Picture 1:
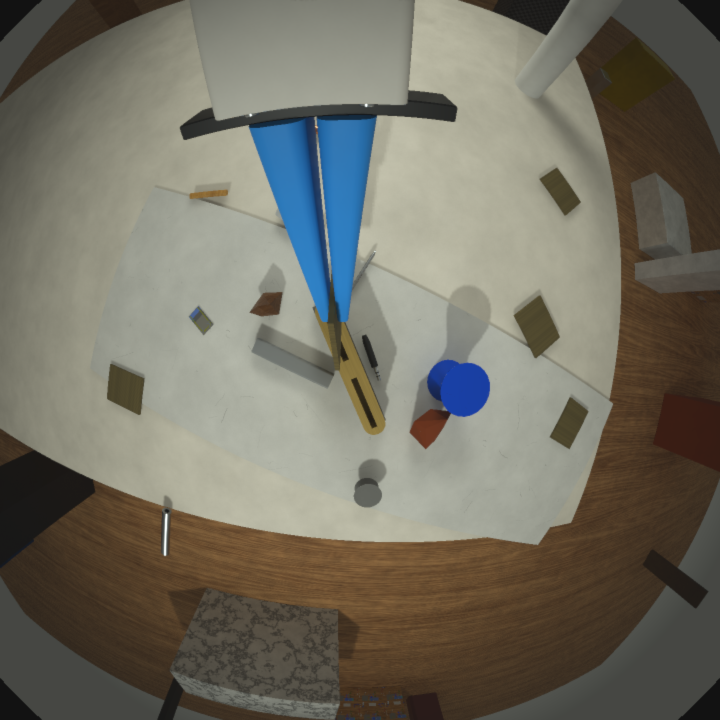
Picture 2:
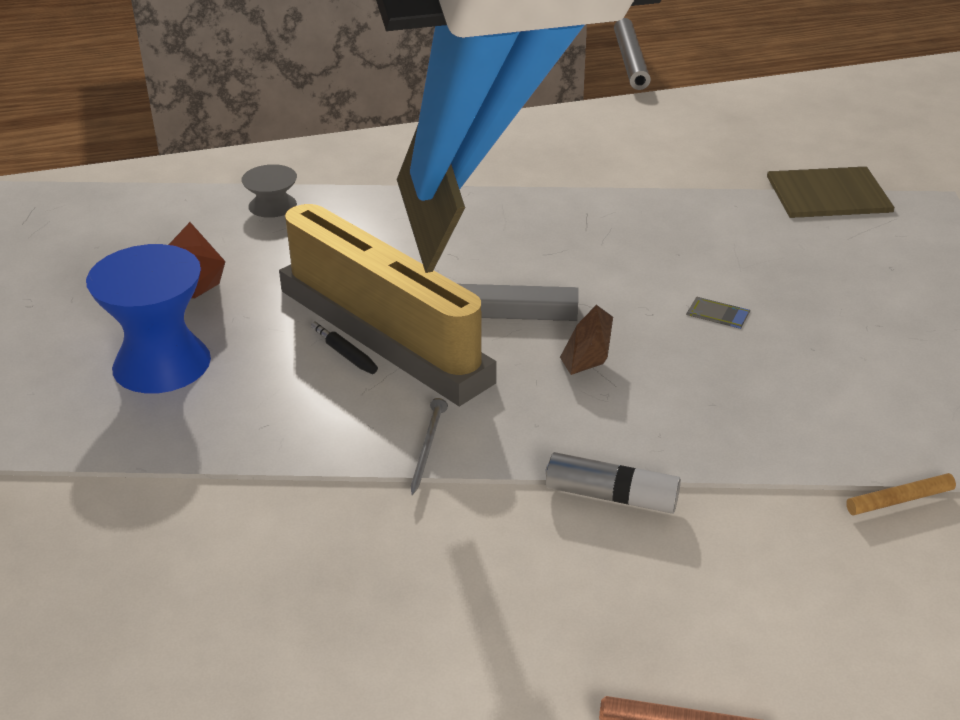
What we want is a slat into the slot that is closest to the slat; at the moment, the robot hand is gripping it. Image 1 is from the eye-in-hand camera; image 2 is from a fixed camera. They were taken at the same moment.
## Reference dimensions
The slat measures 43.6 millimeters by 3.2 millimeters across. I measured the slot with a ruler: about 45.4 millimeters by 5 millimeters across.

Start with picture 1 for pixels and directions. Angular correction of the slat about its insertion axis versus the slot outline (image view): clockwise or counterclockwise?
counterclockwise
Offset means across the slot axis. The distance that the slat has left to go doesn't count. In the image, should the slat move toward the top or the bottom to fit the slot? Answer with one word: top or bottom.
top
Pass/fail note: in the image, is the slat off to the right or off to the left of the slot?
Off to the right
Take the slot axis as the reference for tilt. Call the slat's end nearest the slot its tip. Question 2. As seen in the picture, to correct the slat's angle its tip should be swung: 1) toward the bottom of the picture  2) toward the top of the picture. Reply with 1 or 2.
2
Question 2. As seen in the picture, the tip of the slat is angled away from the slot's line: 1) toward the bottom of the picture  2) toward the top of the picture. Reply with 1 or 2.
1
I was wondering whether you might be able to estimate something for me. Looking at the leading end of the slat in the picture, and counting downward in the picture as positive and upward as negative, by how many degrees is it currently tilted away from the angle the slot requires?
+33.3°
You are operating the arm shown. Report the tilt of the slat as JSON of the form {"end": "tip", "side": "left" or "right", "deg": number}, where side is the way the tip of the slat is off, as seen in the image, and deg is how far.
{"end": "tip", "side": "right", "deg": 3.0}
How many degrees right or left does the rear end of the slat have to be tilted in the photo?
3.0° right.
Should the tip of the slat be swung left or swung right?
It should be swung left.
